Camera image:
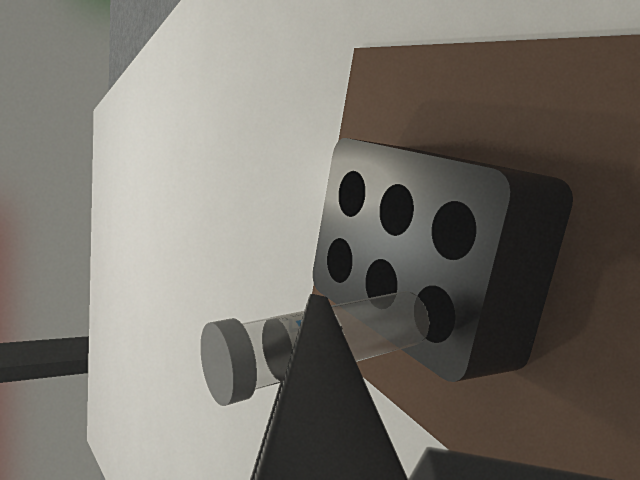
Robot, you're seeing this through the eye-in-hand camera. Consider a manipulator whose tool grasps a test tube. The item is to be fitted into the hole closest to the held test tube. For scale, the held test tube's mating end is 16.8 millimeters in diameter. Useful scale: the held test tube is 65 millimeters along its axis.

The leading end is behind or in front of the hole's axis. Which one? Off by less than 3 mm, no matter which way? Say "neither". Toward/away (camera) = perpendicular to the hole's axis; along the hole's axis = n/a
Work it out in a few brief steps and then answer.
Leading end at (411, 317), hole at (433, 313)
Gap along the axis ≈ 10.3 mm
Pushed straight in, it lands at (435, 315)
Its miss has a component of 1.6 px toward the viewer
Scale that way ≈ 2.23 px/mm
Offset = 1.6 / 2.23 = 0.7 mm
Answer: neither

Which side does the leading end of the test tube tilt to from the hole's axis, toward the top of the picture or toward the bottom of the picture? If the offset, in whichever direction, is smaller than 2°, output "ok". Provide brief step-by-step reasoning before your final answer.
Leading end at (411, 317)
50 mm back along its center line: (269, 351)
If it were straight, that would be at (267, 329)
The difference has a component of 21.6 px toward the bottom of the picture
At about 3.94 px/mm, that's 21.6 / 3.94 = 5.5 mm
Its tail end leans asin(5.5 / 50) = 6° that way, so its leading end points toward the top of the picture
Answer: Up
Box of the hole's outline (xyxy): [413, 285, 455, 342]
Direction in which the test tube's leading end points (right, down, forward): [0.83, -0.09, 0.55]
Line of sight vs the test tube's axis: 48°
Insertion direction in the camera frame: [0.84, 0.02, 0.54]
